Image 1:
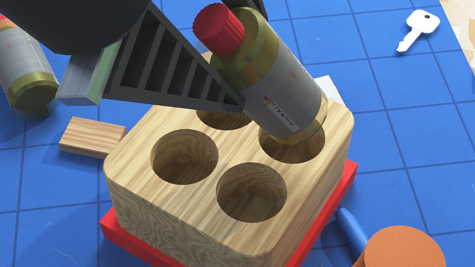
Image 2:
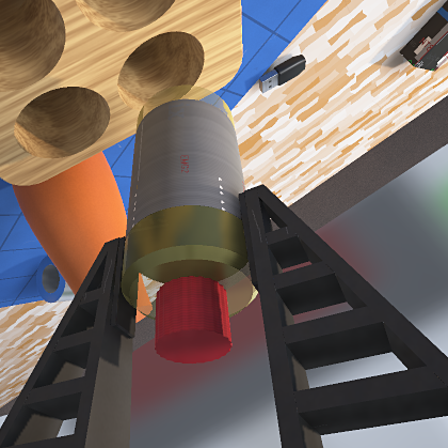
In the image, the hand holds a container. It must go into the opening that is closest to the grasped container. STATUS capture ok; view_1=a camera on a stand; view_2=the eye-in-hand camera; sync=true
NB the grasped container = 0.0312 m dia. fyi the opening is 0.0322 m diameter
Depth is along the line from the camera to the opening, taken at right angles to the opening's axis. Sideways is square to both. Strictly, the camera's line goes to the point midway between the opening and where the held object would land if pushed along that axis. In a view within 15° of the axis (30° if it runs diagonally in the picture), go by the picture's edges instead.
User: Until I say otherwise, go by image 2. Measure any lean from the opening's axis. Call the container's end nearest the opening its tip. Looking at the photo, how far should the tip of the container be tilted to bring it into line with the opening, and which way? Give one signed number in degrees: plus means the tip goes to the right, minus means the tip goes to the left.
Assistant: -17°
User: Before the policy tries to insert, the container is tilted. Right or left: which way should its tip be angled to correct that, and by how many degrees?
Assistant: Left, 17 degrees
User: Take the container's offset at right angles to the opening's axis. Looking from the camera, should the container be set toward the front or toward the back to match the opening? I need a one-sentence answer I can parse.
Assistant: It should be set toward the front.
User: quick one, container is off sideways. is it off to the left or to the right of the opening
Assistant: to the left
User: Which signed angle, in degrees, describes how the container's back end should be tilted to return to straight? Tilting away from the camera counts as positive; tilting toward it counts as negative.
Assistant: +25°
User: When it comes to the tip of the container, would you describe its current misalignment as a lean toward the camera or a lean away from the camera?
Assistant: Away
